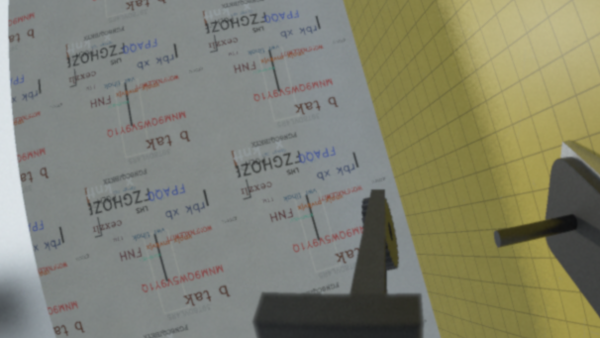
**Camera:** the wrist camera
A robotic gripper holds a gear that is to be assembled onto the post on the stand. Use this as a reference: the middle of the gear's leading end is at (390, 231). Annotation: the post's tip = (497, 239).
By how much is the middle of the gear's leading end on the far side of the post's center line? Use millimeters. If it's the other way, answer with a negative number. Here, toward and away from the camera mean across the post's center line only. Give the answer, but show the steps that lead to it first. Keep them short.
Leading end at (390, 231), post at (497, 239)
Gap along the axis ≈ 44.4 mm
Pushed straight on, it lands at (499, 211)
Its miss has a component of 7.8 px towards the camera
Scale that way ≈ 0.82 px/mm
Offset = 7.8 / 0.82 = 9.5 mm
Answer: -9.5
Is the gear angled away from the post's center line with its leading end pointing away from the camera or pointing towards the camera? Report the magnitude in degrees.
Towards, 15°
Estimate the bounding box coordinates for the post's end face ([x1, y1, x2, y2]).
[493, 230, 500, 247]
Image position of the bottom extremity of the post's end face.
(498, 247)
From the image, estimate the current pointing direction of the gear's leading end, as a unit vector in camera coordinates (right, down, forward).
[0.97, -0.21, -0.11]
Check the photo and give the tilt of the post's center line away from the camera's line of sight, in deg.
71°
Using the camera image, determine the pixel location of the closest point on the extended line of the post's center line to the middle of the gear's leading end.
(392, 259)
